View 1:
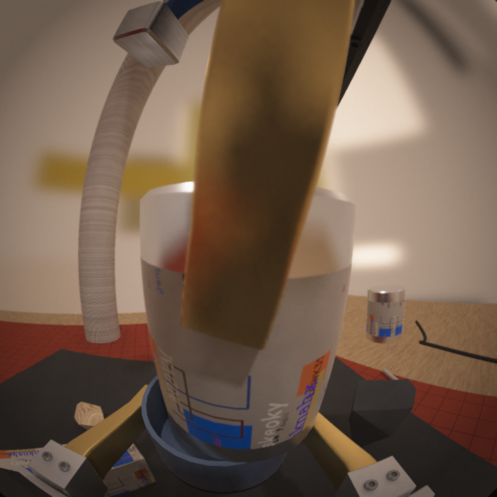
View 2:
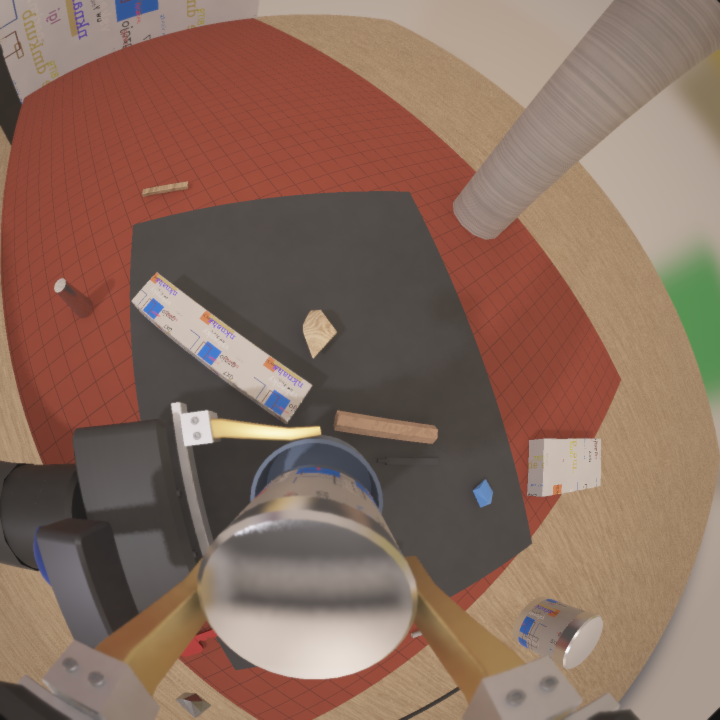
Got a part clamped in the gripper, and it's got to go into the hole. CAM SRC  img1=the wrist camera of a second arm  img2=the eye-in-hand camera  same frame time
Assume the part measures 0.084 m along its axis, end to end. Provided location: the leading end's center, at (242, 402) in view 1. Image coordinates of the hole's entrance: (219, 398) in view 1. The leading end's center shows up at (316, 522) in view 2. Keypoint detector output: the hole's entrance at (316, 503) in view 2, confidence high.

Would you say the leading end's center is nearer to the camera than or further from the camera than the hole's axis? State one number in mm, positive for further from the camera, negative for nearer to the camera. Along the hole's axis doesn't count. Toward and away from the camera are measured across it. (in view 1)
-2.2
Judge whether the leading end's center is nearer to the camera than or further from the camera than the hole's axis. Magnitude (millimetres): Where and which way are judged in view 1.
2.2 mm nearer
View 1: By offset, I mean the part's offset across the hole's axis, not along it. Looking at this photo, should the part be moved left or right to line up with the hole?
It should be moved left.
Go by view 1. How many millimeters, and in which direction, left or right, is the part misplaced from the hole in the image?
10.1 mm, right
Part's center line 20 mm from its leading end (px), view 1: (243, 370)
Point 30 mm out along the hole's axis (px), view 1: (216, 347)
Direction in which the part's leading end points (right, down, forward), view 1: [-0.03, 0.99, 0.13]
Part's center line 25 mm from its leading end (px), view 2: (314, 539)
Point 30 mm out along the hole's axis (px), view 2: (312, 522)
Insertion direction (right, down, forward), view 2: [-0.08, 0.19, 0.98]
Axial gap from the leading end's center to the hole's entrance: 0.2 mm
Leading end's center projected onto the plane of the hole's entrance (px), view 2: (316, 522)
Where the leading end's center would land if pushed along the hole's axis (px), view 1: (242, 402)
